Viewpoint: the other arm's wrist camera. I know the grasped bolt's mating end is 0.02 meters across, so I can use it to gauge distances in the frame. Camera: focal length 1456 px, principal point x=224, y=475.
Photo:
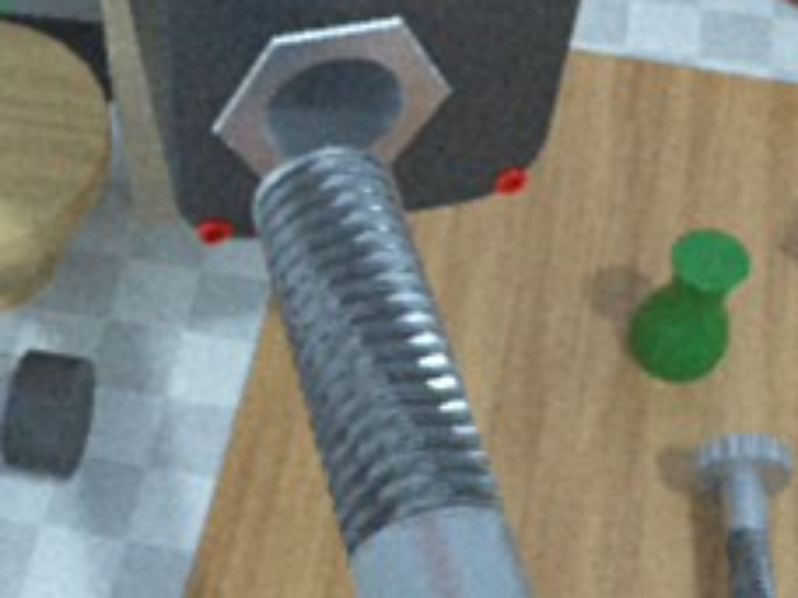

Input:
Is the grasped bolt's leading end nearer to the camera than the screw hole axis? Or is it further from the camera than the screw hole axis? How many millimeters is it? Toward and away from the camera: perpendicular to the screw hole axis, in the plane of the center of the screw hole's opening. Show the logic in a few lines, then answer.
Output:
Tip at x=321, y=192, screw hole at x=333, y=112
Gap along the axis ≈ 14.4 mm
Pushed straight in, it lands at x=297, y=116
Its miss has a component of 7.6 px nearer to the camera
Scale that way ≈ 4.89 px/mm
Offset = 7.6 / 4.89 = 1.6 mm
=> 1.6 mm nearer
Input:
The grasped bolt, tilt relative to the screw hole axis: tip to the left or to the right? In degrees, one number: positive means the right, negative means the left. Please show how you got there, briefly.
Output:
Tip at x=321, y=192
50 mm back along its center line: x=417, y=508
If it were straight, that would be at x=417, y=508
The difference has a component of 0.0 px to the left
At about 8.5 px/mm, that's 0.0 / 8.5 = 0.0 mm
Its rear end leans asin(0.0 / 50) = 0° that way
=> 0
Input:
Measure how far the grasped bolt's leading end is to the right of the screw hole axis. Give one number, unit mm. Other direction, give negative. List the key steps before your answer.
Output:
Tip at x=321, y=192, screw hole at x=333, y=112
Gap along the axis ≈ 14.4 mm
Pushed straight in, it lands at x=297, y=116
Its miss has a component of 34.9 px to the left
Scale that way ≈ 7.17 px/mm
Offset = 34.9 / 7.17 = 4.9 mm
=> -4.9
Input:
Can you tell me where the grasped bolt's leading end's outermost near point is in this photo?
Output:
x=307, y=150
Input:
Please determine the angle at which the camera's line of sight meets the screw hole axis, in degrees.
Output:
48
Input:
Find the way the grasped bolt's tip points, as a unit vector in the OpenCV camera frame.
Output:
[-0.20, -0.85, 0.50]
